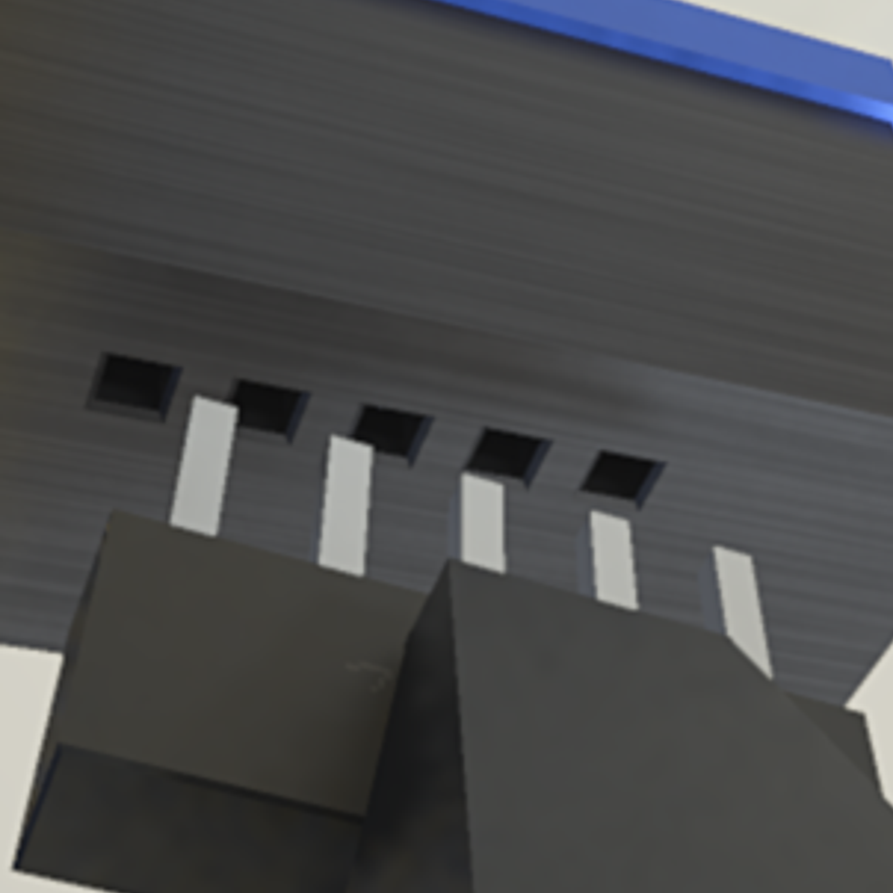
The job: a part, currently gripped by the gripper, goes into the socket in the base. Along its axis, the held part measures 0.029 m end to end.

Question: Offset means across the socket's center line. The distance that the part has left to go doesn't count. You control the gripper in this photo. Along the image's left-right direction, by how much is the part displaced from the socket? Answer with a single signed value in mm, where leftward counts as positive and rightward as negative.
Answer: -5 mm

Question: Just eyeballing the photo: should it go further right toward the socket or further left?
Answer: It should go further left.

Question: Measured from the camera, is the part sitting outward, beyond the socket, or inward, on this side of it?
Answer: Inward

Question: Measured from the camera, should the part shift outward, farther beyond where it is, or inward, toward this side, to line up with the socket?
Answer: Outward

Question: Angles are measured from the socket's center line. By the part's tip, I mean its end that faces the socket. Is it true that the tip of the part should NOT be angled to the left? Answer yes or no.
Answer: no

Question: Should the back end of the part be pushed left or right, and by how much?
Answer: Right, 5°

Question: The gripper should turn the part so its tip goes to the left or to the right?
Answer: So the tip goes to the left.

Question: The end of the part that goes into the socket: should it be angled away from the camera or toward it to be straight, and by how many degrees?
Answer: Toward the camera, 5°

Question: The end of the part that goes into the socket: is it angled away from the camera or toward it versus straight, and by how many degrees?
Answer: Away from the camera, 5°
